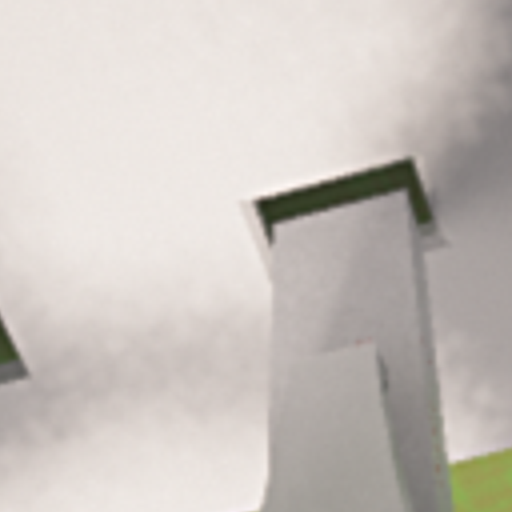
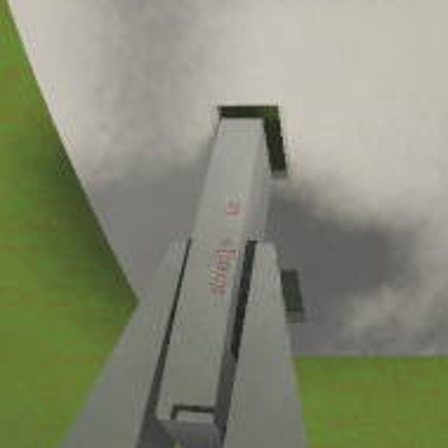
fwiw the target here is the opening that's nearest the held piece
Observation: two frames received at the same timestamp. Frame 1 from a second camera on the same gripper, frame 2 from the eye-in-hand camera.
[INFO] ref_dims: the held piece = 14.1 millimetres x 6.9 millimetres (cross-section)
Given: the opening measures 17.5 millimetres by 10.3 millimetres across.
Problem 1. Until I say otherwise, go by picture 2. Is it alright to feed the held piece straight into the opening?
Yes. It's lined up and straight, so push it straight in.

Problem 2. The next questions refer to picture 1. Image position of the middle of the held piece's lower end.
(348, 231)

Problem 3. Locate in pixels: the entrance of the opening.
(345, 223)

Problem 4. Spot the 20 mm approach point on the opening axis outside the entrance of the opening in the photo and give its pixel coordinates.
(351, 379)

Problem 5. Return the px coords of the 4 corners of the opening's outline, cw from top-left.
(250, 206), (413, 163), (439, 240), (280, 281)

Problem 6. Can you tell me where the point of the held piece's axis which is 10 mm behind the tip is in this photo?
(351, 304)

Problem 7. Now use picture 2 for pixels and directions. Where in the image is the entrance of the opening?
(253, 148)

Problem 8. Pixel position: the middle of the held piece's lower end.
(247, 149)

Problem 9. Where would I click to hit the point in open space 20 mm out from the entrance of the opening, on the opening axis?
(236, 241)

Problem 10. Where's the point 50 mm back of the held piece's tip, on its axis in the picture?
(199, 432)

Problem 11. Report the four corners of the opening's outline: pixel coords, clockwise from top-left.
(215, 109), (277, 109), (287, 183), (231, 182)

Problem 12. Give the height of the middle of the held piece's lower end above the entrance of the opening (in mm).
0.2 mm

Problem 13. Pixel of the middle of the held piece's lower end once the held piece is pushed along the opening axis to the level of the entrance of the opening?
(247, 148)

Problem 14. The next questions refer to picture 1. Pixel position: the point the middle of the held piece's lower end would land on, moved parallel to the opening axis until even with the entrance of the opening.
(348, 230)
